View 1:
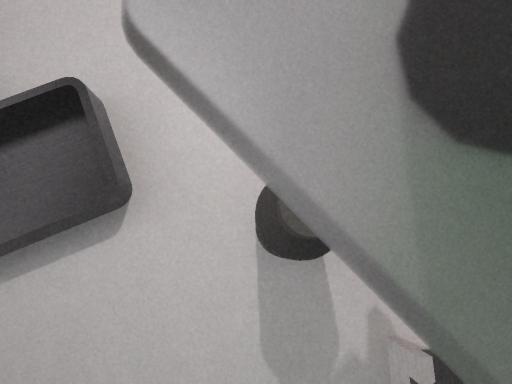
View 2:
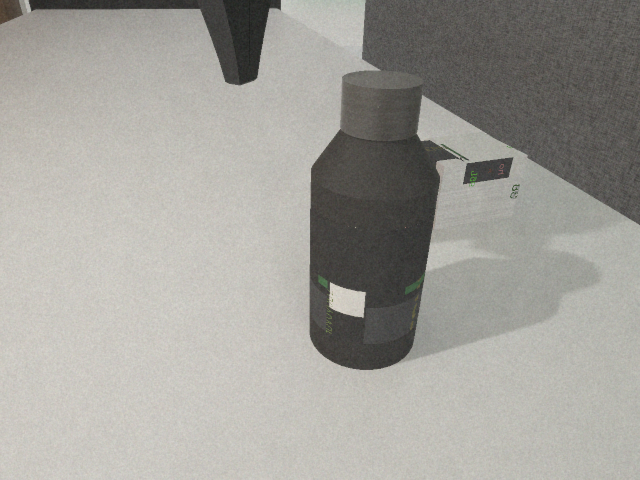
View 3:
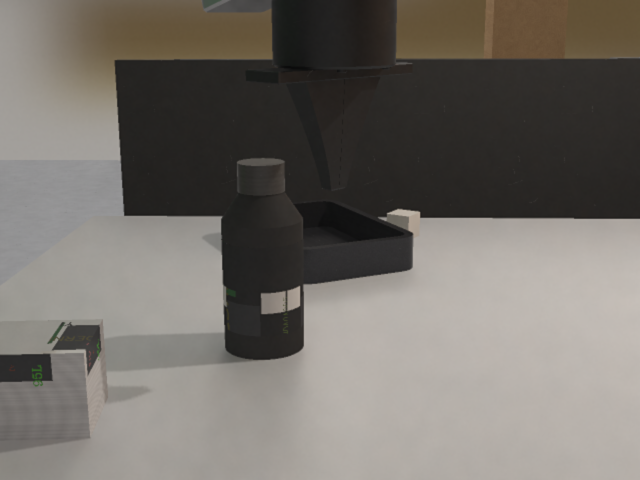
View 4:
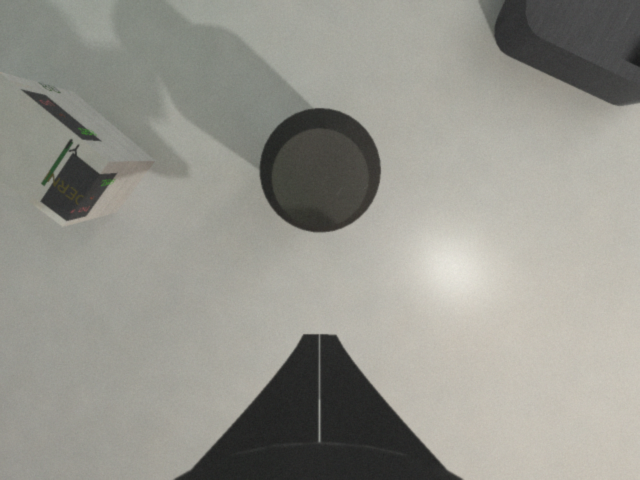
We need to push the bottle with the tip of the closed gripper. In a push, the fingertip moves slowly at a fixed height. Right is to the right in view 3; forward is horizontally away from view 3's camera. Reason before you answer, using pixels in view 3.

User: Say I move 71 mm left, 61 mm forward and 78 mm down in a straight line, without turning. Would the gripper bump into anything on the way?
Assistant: Path of the gripper's tip: (334, 189) to (221, 292)
Height above the table: 106 mm to 28 mm
After 42 mm, a finger hits the bottle at (291, 224).
Answer: Yes.
